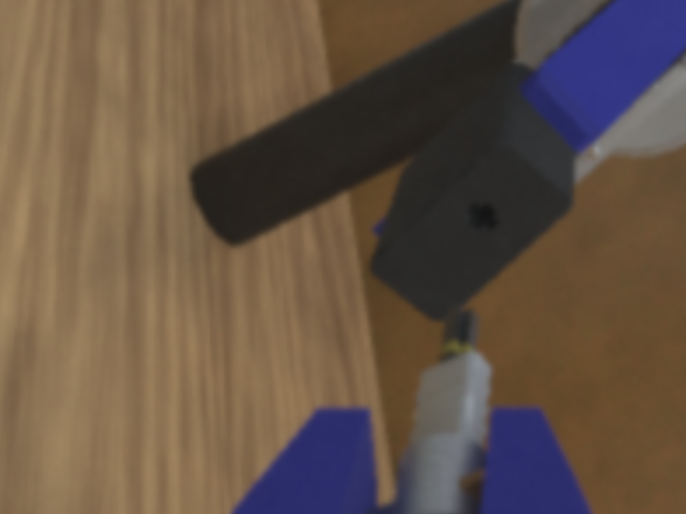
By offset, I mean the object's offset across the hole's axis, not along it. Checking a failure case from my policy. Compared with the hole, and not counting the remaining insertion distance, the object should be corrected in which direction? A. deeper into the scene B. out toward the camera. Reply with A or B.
A

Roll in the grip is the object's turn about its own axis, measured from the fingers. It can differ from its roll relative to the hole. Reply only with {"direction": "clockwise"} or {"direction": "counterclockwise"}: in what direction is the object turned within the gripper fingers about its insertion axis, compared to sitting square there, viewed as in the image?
{"direction": "counterclockwise"}

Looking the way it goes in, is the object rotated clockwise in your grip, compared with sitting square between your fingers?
No

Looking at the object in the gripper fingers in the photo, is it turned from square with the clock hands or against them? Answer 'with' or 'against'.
against

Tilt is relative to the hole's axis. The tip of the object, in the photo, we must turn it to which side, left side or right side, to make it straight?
right

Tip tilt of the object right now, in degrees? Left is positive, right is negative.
+3°

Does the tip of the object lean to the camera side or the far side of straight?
It leans to the camera side, by 5°.
